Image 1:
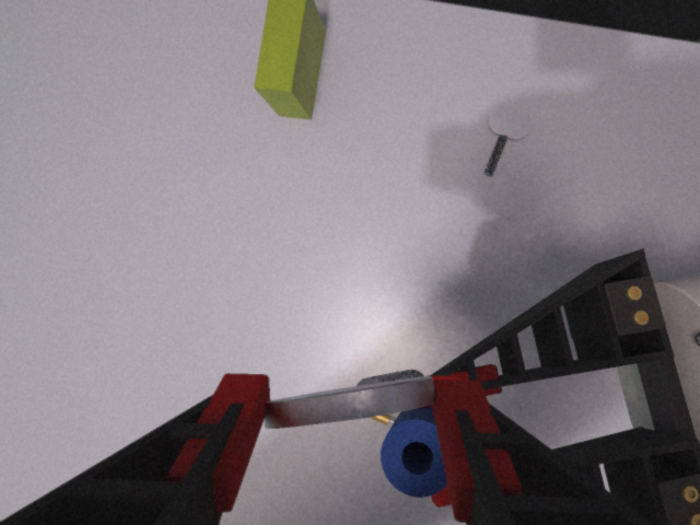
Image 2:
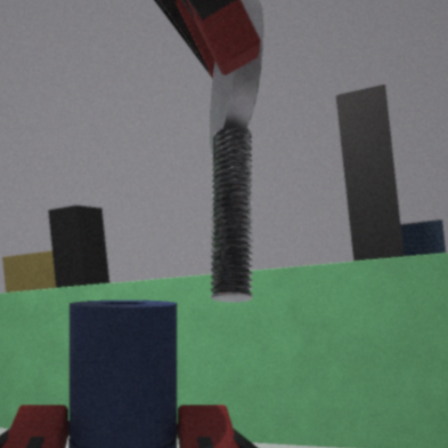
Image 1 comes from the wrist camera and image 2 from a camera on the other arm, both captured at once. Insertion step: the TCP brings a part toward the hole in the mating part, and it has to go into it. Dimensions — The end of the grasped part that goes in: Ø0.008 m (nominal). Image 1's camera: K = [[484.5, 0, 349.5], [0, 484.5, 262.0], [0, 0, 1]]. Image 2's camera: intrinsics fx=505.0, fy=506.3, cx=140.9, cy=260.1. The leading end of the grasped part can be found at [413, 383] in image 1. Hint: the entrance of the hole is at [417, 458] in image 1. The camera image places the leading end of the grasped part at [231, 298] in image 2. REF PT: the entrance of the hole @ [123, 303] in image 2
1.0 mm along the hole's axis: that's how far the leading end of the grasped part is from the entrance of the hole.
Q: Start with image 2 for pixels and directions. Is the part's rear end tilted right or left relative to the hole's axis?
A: Right
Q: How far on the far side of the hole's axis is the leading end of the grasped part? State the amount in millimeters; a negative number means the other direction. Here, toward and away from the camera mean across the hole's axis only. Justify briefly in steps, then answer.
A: Image 2: tip at [231, 298], hole at [123, 303]
Image 1: tip at [413, 383], hole at [417, 458]
Let g be the gap along the axis, d the offset away from image 2's camera, and s the offset to the right in image 2
s ≈ 20.4 mm
In image 2 it looks 0.7 mm out along the axis: 1.0 g + 0.07 d - 0.01 s = 0.7
In image 1 it looks -5.2 mm across the axis (right is positive): -0.94 d - 0.33 s = -5.2
Solving: g = 1.0 mm, d = -1.6 mm
Final answer: -1.6
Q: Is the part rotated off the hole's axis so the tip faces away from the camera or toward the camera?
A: Toward
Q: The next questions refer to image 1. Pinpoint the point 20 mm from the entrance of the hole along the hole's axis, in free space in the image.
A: [413, 478]
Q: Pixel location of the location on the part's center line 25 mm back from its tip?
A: [383, 391]
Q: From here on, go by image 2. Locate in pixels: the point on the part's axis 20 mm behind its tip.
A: [231, 197]
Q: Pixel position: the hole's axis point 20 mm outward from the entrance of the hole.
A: [123, 199]
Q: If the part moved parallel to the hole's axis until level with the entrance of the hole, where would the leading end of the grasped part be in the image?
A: [231, 304]
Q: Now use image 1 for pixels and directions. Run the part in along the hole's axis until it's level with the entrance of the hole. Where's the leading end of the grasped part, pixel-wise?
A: [413, 382]
